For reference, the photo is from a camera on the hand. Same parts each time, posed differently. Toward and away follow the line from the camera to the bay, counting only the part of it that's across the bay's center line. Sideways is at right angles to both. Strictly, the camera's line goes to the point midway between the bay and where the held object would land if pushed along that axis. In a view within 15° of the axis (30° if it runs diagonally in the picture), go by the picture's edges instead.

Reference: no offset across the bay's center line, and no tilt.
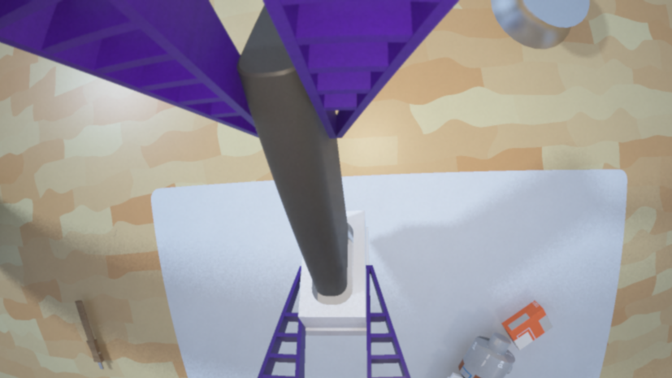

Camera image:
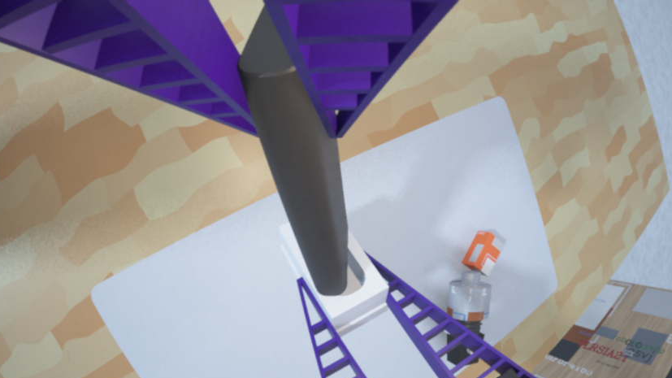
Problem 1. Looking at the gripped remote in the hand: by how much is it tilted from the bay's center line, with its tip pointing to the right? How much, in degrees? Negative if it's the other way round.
+4.1
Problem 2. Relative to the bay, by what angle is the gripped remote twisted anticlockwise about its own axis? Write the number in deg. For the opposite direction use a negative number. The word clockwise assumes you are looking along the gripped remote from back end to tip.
-31.6
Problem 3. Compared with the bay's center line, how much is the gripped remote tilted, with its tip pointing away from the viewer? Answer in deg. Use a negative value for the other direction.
+2.8

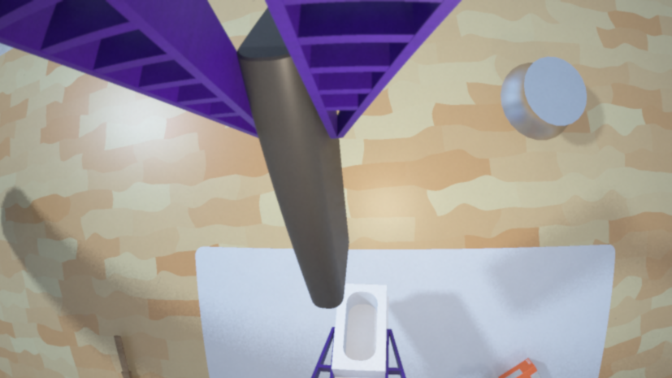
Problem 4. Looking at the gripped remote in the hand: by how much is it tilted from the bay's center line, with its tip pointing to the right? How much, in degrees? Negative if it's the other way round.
+0.3
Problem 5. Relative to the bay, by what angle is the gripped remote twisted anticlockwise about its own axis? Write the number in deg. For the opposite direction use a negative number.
-0.5
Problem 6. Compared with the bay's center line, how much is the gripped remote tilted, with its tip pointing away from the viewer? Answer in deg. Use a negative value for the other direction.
+2.1

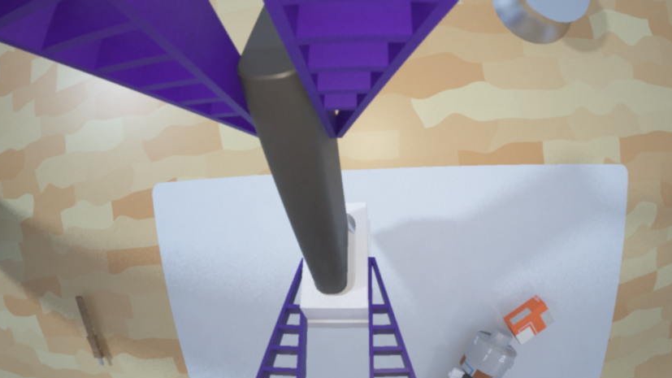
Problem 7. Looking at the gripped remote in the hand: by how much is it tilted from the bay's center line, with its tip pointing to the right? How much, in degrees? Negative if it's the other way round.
+0.2
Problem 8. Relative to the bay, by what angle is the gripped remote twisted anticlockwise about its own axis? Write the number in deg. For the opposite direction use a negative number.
0.0
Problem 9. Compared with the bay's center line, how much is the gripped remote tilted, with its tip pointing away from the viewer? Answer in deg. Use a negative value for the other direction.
+0.7

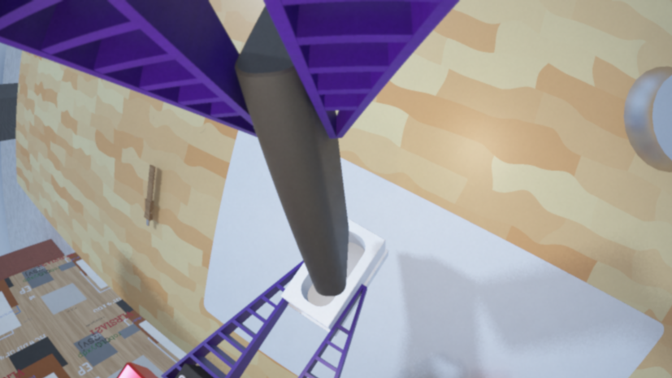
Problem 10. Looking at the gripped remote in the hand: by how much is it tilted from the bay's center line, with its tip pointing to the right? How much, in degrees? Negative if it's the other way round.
-3.9
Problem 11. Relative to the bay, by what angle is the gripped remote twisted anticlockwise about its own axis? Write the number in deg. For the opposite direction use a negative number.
+31.3
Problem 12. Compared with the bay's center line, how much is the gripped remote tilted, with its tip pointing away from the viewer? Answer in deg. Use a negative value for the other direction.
-7.1

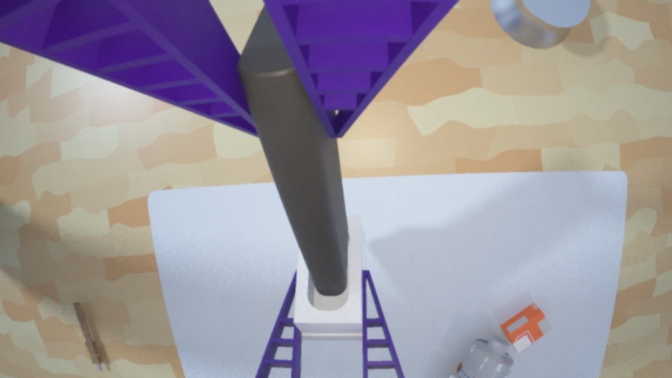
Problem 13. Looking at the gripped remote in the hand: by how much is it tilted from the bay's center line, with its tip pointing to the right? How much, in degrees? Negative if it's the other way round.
-0.2
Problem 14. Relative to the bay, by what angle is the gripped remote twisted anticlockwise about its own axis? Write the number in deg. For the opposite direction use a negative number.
0.0
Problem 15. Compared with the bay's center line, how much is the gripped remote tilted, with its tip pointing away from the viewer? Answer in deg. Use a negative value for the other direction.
-0.4

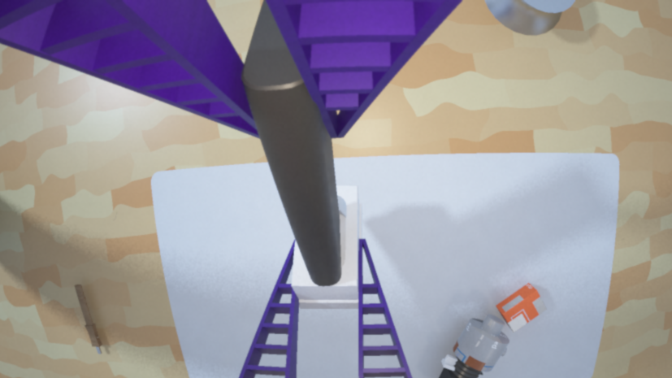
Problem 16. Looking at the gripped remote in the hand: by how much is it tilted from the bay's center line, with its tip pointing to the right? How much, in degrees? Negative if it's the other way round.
-1.0
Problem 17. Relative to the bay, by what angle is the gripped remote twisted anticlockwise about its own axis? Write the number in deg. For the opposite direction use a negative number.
+3.1
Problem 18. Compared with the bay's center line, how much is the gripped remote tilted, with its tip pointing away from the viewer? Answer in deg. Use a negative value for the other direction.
+4.1

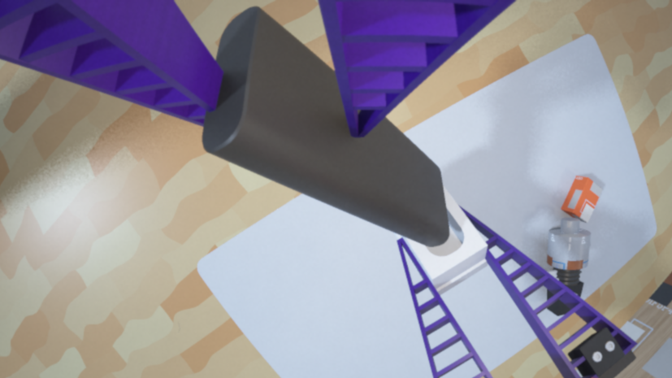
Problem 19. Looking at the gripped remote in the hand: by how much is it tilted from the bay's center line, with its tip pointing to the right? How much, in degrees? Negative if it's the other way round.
+19.4
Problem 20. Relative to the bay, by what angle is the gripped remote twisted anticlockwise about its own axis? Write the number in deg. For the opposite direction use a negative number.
-26.4
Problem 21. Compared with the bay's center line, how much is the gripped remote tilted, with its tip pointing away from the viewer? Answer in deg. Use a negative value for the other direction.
+8.3
